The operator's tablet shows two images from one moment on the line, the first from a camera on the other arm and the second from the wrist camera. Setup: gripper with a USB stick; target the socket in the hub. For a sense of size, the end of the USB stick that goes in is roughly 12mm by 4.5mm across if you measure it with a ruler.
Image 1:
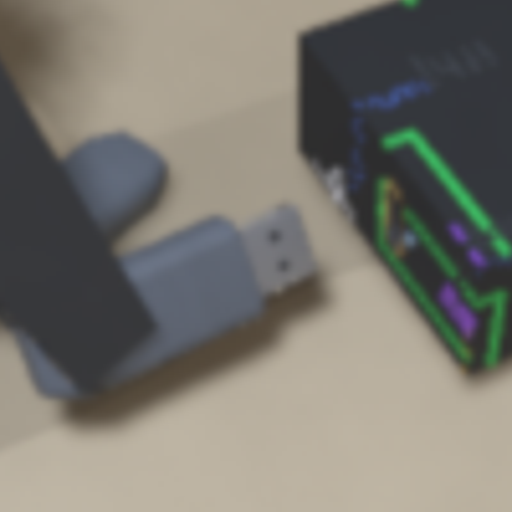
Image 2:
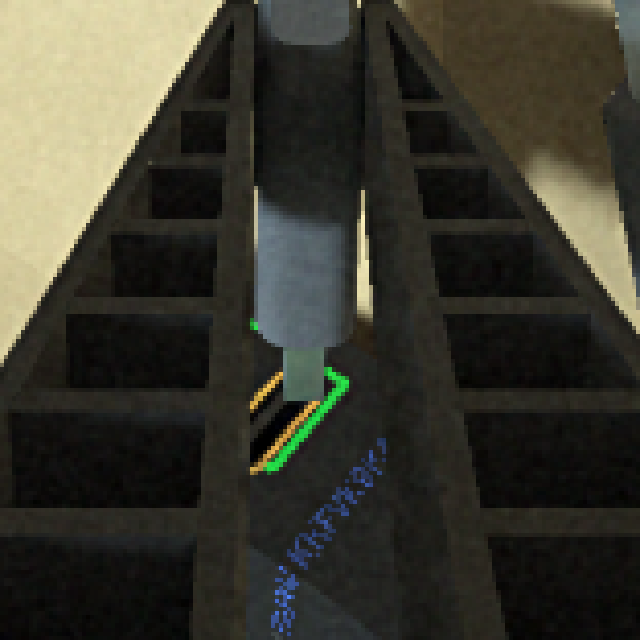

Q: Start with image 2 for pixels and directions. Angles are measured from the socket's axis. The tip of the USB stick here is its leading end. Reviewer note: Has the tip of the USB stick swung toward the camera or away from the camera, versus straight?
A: The tip has swung 2° toward the camera.

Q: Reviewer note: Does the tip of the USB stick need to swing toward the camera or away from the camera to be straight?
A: The tip needs to swing 2° away from the camera.

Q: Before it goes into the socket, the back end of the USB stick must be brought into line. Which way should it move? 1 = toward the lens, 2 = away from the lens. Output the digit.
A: 1

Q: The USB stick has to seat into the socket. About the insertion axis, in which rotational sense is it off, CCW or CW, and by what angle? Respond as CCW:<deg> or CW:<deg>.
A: CCW:36

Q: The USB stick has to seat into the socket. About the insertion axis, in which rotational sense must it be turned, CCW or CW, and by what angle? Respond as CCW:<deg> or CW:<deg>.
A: CW:36

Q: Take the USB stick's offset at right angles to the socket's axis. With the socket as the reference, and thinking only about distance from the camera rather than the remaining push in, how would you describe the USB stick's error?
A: Closer to the camera than the target

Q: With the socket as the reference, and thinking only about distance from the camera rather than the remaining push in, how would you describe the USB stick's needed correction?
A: Further from the camera

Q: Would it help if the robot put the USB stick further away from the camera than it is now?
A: Yes

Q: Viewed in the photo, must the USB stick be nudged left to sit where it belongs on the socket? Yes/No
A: Yes

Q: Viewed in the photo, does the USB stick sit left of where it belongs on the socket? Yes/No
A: No

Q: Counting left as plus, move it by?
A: 3 mm

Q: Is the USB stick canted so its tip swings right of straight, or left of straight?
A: Right
